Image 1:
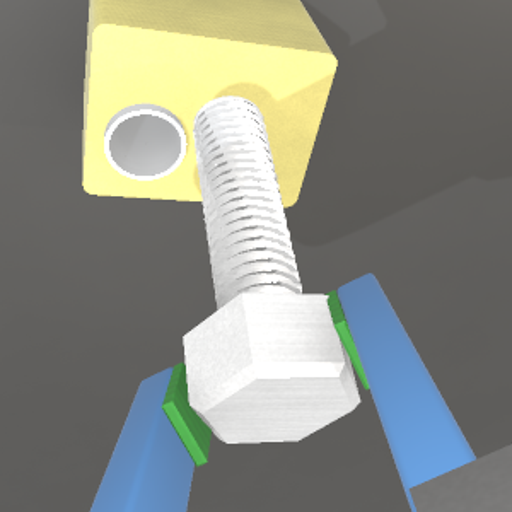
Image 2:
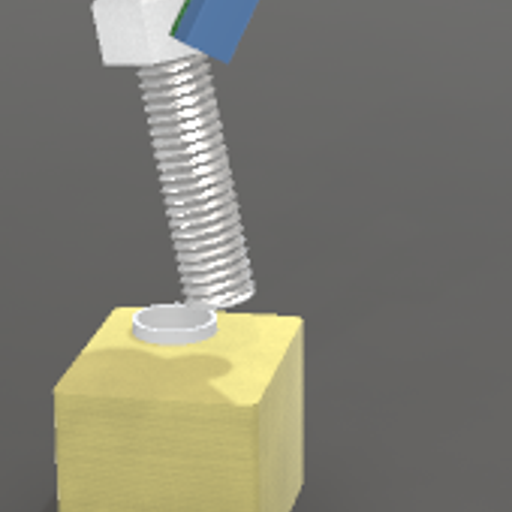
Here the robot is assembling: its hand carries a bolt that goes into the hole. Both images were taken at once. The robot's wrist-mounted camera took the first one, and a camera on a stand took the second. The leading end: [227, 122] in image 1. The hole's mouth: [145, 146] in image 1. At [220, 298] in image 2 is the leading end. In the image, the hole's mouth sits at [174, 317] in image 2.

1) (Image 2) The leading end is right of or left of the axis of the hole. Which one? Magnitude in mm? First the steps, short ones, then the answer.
Leading end at [220, 298], hole at [174, 317]
Gap along the axis ≈ 13.3 mm
Pushed straight in, it lands at [221, 344]
Its miss has a component of 46.2 px right
Scale that way ≈ 3.59 px/mm
Offset = 46.2 / 3.59 = 12.9 mm
So: Right, 12.9 mm

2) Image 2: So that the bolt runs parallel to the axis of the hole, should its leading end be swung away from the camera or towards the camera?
Away

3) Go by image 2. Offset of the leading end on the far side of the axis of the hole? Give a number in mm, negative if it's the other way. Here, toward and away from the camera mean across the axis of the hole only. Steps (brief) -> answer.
Image 2: leading end at [220, 298], hole at [174, 317]
Image 1: leading end at [227, 122], hole at [145, 146]
Let g be the gap along the axis, d the offset away from image 2's camera, and s the offset to the right in image 2
s ≈ 12.9 mm
In image 2 it looks 4.8 mm out along the axis: 0.94 g + 0.33 d = 4.8
In image 1 it looks 23.0 mm across the axis (right is positive): -1.0 d - 0.01 s = 23.0
Solving: g = 13.2 mm, d = -23.1 mm
So: -23.1

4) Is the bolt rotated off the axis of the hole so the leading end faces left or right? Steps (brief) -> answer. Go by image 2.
Leading end at [220, 298]
50 mm back along its center line: [184, 122]
If it were straight, that would be at [217, 120]
The difference has a component of 33.6 px left
At about 3.77 px/mm, that's 33.6 / 3.77 = 8.9 mm
Its tail end leans asin(8.9 / 50) = 10° that way, so its leading end points right
So: Right

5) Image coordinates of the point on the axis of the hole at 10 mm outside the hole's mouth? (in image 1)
[148, 164]

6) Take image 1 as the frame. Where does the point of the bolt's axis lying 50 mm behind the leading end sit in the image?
[253, 263]

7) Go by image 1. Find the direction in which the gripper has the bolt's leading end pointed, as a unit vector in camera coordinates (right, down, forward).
[-0.15, -0.77, 0.62]

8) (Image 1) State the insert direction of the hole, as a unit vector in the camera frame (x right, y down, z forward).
[-0.19, -0.64, 0.74]

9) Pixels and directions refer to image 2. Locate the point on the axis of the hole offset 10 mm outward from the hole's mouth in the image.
[173, 284]

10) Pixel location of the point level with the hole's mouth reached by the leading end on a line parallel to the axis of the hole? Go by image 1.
[220, 99]
